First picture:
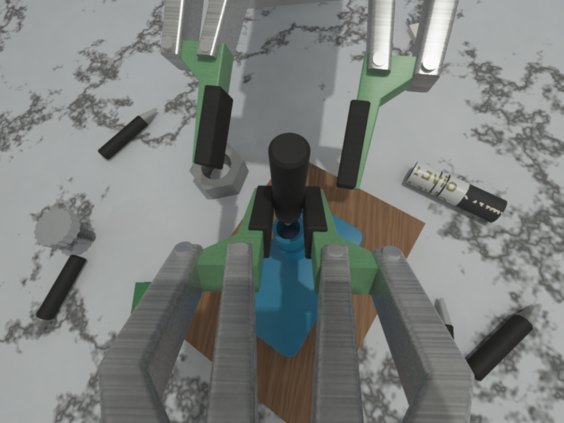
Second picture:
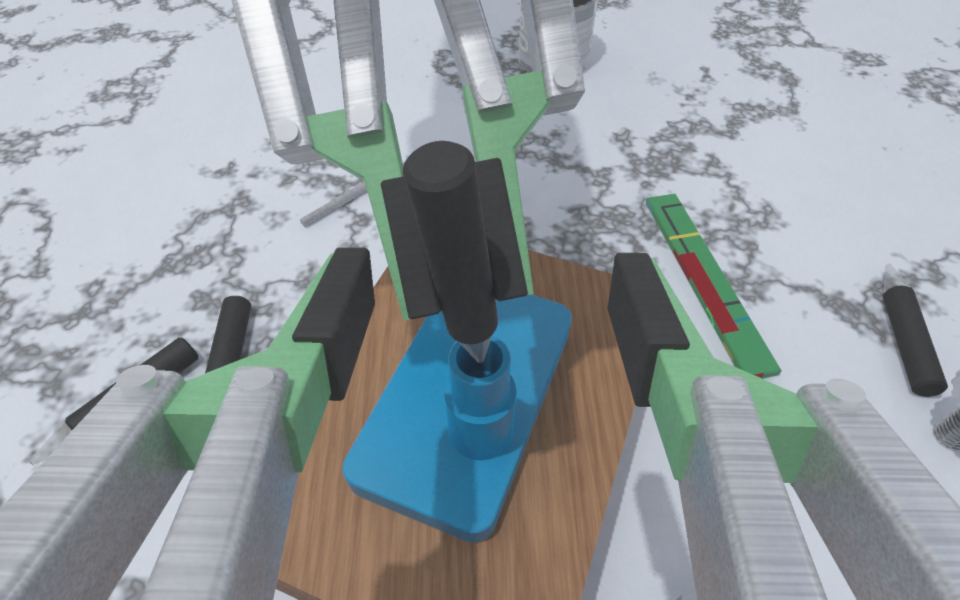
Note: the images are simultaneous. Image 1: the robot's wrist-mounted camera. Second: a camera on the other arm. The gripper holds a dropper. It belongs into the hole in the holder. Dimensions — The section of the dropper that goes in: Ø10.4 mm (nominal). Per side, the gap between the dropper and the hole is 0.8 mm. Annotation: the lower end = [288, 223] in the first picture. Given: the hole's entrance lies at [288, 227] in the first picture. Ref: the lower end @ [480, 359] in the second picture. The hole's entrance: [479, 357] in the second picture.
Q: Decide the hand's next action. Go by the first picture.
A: Tilt the dropper's top 6.2 degrees left, pivoting on its lower end. Shift the dropper 0.6 mm left and 1.5 mm closer to the camera. Then slide it straight in.
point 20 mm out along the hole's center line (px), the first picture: [283, 215]
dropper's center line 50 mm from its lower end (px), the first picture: [288, 174]
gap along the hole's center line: 1.9 mm
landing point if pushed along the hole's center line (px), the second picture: [480, 362]
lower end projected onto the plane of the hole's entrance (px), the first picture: [288, 224]
